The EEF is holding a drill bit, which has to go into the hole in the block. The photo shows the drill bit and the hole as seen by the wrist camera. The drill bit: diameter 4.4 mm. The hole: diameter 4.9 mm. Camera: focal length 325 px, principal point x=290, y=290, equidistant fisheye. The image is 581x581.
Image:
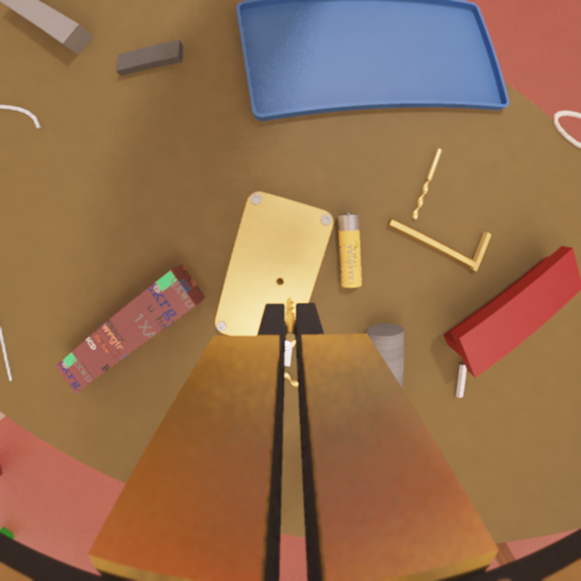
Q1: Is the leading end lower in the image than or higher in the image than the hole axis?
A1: lower
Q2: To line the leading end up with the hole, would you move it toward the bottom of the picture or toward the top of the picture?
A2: up
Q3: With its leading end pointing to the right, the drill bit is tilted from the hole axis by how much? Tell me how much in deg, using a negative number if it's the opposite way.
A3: 0
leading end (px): x=290, y=300
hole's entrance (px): x=280, y=281
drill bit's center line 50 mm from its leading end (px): x=290, y=330
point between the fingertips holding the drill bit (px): x=290, y=323
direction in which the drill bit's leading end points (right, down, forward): [0.00, -0.22, 0.98]
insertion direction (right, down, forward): [-0.01, -0.22, 0.98]
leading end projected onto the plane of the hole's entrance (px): x=289, y=289
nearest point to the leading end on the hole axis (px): x=278, y=292
